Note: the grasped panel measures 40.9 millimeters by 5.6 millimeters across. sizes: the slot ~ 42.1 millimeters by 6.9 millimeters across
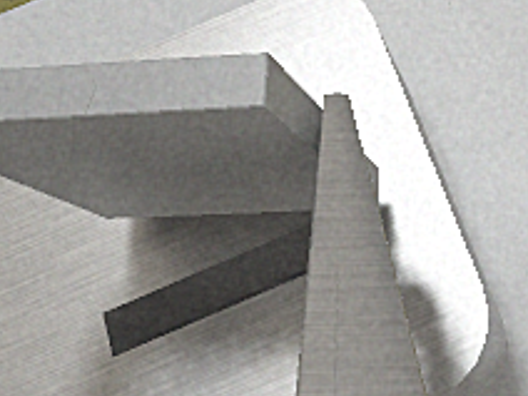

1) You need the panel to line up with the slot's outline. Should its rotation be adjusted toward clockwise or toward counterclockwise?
It should be adjusted toward counterclockwise.

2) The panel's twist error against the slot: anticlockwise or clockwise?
The twist error is clockwise.

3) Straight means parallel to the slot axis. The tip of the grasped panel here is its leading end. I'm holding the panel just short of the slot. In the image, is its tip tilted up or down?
Up

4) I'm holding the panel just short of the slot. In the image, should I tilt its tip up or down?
Down

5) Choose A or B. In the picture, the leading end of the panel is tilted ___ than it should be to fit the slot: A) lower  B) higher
B

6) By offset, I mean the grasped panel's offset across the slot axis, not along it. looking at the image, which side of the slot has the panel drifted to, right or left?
right

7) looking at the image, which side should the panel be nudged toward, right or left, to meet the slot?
left

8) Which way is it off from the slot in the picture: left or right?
Right

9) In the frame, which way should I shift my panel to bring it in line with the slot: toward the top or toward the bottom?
bottom

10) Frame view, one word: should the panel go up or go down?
down
